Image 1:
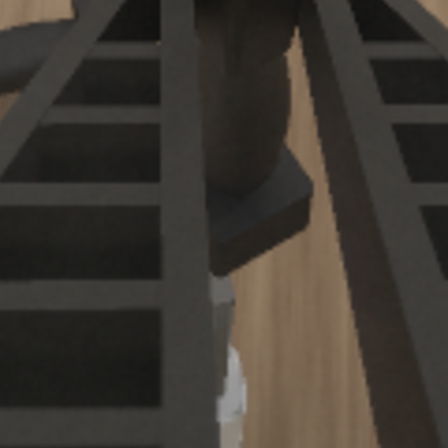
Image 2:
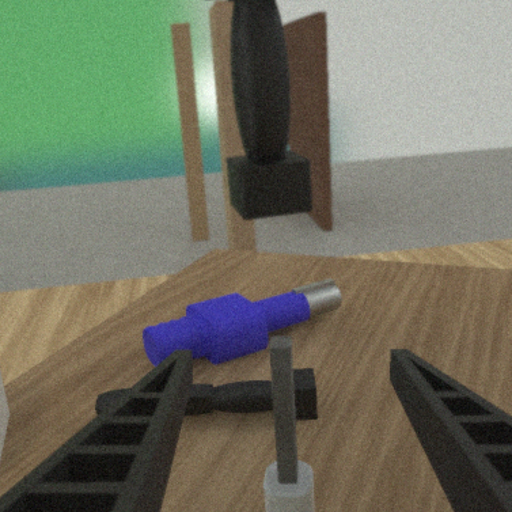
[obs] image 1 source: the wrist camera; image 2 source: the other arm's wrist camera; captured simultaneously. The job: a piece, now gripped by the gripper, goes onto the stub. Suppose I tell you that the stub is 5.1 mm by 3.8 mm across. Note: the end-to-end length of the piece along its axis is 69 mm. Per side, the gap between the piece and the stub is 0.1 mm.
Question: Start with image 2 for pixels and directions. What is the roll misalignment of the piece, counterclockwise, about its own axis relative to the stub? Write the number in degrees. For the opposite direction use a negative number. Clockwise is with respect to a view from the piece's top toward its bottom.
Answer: 19

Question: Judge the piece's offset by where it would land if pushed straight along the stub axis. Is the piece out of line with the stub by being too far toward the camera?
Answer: Yes

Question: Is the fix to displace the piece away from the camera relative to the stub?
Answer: Yes

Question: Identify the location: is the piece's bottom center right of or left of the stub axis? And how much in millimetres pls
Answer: 0 mm

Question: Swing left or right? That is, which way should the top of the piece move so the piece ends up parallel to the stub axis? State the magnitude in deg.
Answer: 1 degree right

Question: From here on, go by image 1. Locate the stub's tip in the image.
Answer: (215, 282)

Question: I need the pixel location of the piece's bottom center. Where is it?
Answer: (231, 202)

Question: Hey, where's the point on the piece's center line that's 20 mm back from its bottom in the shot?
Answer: (237, 104)

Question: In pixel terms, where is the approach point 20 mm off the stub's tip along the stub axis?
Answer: (222, 201)

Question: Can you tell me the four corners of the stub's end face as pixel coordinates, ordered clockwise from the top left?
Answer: (194, 264), (226, 258), (236, 300), (204, 306)

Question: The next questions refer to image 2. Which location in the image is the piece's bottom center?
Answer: (269, 207)

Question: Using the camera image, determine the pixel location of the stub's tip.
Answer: (280, 342)

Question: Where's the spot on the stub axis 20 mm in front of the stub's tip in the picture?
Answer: (274, 238)

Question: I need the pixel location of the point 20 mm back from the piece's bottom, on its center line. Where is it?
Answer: (260, 84)

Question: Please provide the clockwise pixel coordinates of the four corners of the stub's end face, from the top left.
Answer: (271, 336), (291, 336), (289, 348), (268, 348)

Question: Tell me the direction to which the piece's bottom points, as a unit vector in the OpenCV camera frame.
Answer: [0.08, 0.95, 0.30]

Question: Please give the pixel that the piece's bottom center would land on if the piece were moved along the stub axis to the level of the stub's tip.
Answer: (278, 350)

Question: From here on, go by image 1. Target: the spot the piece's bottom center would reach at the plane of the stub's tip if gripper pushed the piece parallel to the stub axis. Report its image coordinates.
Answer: (221, 309)
